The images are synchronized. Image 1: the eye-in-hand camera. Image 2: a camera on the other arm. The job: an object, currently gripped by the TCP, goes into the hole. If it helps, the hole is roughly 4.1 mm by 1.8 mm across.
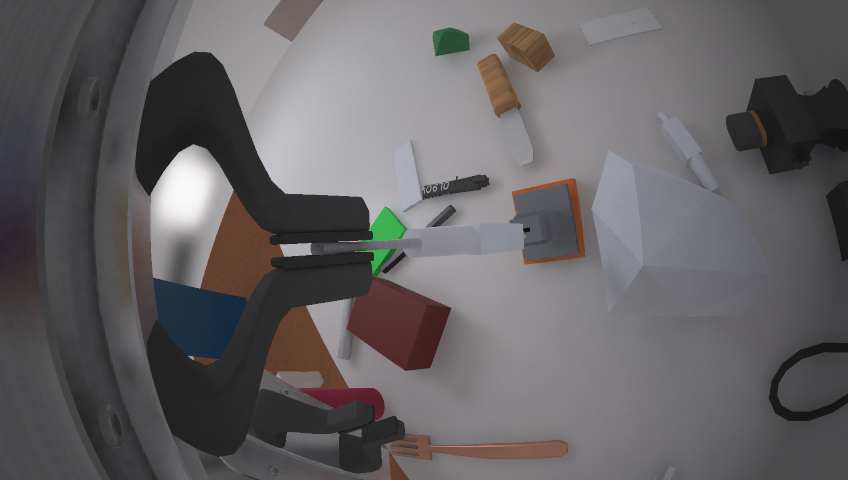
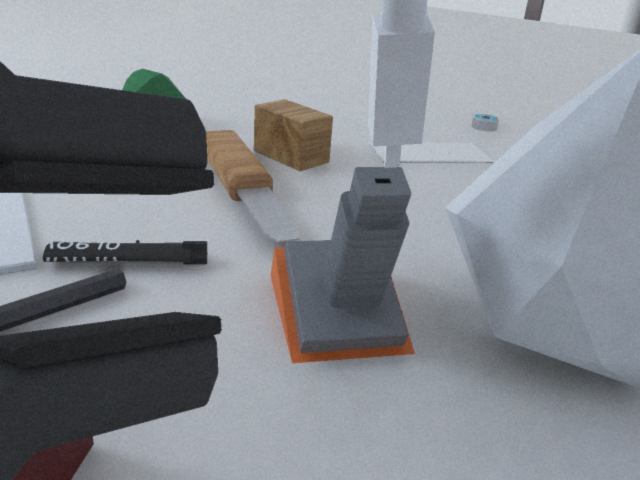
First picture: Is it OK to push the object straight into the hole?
Not yet. Tilt the object's tail end 5° toward the bottom of the picture and 8° to the near side, pivoting on its tip. Turn it 6° counterclockwise, as seen from its tail end. Shift the object 2.0 mm toward the top of the picture. Then push it straight in.
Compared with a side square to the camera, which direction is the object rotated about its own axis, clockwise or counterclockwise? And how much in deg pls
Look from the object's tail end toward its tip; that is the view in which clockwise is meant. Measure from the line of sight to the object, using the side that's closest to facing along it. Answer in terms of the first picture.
Unclear from this view: somewhere between 15° clockwise and 14° counterclockwise. A closer look or another angle would help.
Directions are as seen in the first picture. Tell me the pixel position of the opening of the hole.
[525, 230]
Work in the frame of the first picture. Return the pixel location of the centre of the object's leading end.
[521, 236]
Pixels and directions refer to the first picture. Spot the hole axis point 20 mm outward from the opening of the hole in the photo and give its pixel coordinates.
[508, 234]
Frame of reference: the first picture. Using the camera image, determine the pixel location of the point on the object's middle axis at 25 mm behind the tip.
[486, 238]
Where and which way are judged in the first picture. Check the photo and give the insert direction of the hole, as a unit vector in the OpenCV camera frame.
[0.60, -0.10, 0.79]
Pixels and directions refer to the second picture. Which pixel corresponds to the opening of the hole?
[382, 180]
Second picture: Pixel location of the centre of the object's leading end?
[391, 165]
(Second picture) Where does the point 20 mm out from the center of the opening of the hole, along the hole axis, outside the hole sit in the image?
[401, 116]
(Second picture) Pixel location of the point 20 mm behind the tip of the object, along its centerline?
[397, 93]
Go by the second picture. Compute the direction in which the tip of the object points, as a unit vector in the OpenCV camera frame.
[0.02, 0.71, 0.70]
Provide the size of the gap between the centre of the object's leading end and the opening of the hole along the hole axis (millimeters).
6.7
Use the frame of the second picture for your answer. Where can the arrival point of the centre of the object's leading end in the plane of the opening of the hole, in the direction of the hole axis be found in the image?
[385, 186]
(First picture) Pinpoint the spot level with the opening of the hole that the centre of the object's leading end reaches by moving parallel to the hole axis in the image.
[526, 234]
